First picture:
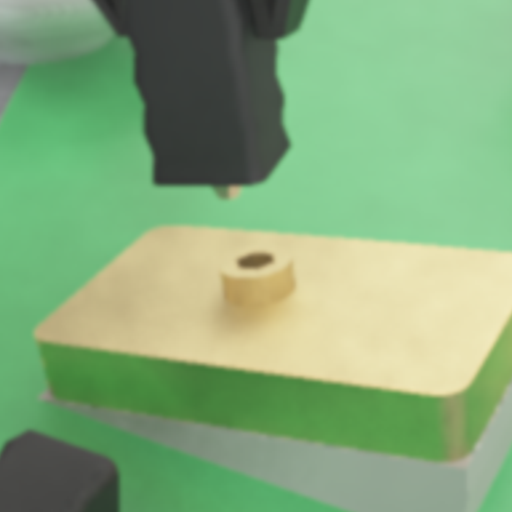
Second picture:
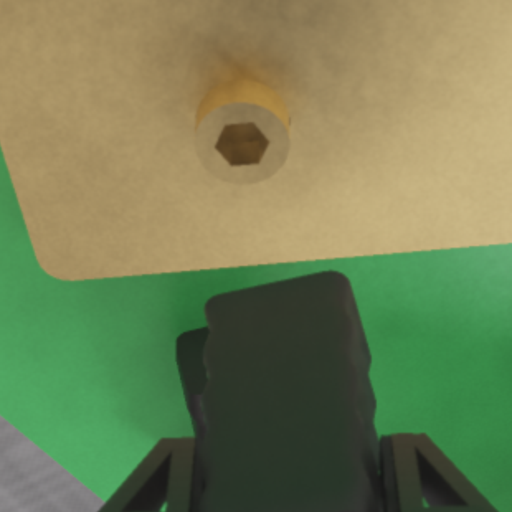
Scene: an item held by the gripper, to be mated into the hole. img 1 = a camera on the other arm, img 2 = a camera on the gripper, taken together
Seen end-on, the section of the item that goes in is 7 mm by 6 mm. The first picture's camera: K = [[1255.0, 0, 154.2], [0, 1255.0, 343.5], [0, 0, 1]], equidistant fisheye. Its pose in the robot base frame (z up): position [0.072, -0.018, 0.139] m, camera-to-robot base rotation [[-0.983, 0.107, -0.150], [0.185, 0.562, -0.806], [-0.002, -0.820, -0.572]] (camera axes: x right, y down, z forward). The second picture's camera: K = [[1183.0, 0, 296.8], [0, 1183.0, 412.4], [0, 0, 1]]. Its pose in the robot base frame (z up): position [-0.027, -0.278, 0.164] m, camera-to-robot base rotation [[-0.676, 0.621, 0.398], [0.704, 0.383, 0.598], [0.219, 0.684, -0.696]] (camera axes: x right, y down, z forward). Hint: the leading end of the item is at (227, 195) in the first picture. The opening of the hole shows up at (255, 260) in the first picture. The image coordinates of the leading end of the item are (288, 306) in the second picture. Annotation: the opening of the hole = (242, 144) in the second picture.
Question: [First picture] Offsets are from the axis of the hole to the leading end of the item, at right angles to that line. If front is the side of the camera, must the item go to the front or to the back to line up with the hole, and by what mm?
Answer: To the back, 14 mm.

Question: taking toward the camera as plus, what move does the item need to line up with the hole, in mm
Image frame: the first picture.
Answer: -14 mm

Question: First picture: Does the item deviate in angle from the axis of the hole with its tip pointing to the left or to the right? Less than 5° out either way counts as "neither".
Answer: neither

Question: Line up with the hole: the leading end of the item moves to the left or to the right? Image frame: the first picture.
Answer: Right

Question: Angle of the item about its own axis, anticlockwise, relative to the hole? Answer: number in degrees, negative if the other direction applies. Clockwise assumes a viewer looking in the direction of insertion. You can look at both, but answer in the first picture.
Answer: 9

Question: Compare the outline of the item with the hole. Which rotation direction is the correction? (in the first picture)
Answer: Clockwise

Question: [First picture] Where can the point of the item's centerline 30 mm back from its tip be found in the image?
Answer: (199, 15)

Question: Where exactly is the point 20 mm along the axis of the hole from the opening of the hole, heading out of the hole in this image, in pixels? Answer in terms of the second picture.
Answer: (239, 234)

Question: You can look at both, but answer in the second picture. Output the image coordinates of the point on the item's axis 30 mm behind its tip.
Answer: (295, 476)

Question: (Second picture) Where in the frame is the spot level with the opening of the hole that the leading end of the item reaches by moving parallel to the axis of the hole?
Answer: (286, 221)

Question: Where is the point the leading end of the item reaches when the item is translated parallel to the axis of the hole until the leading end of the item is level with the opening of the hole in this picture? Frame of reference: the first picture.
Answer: (245, 299)

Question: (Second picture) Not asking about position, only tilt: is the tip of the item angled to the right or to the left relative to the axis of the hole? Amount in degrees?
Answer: Left, 1°

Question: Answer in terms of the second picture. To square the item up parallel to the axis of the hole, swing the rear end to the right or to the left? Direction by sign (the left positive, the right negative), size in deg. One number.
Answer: 1

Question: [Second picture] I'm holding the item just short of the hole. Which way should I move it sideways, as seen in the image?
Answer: Left.

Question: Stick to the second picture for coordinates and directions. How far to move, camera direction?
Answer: 13 mm toward the camera.

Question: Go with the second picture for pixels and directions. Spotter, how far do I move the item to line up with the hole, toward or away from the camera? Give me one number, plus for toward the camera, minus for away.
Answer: +13 mm
